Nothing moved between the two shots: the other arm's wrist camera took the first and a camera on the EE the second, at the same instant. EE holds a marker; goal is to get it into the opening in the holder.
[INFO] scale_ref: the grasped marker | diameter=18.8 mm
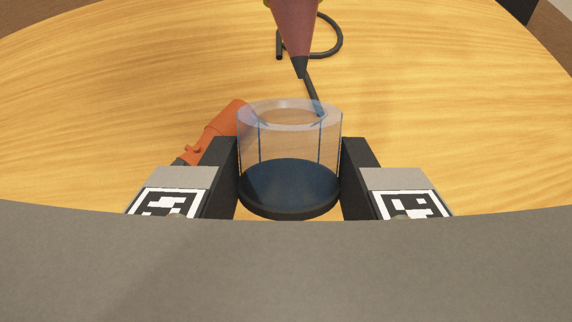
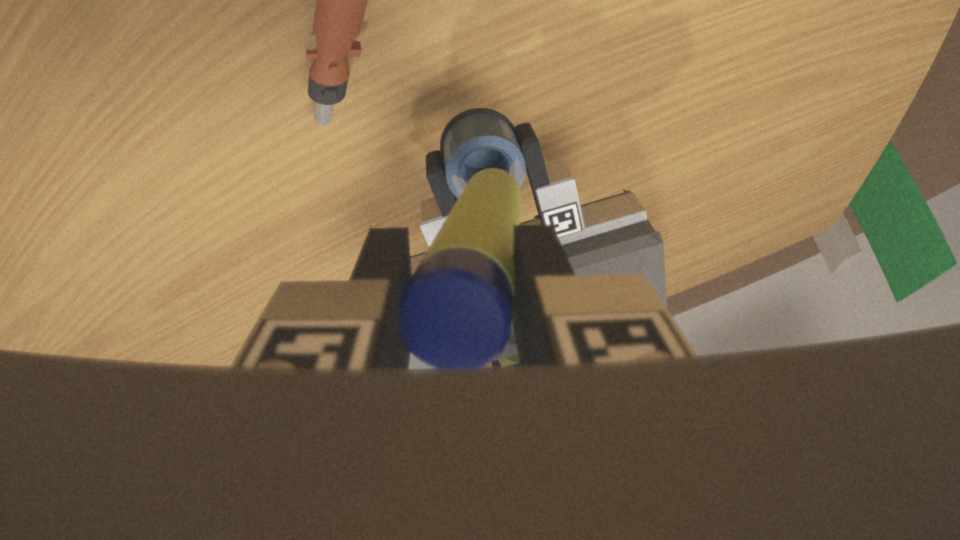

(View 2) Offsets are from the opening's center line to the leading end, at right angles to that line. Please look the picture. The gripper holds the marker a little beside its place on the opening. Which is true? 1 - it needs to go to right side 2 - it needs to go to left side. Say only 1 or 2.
2

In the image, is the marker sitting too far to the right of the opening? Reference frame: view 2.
Yes

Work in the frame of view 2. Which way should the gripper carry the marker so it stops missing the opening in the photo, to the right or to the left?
It should carry it to the left.

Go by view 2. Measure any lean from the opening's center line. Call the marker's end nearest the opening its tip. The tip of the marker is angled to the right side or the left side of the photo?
It is angled to the right side.

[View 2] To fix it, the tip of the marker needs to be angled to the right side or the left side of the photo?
It needs to be angled to the left side.

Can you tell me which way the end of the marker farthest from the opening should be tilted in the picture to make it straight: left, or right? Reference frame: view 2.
Right

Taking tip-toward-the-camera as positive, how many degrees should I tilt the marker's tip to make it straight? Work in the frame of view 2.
20 degrees

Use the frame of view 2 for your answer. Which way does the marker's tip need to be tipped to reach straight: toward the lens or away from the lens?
Toward the lens, by 20°.
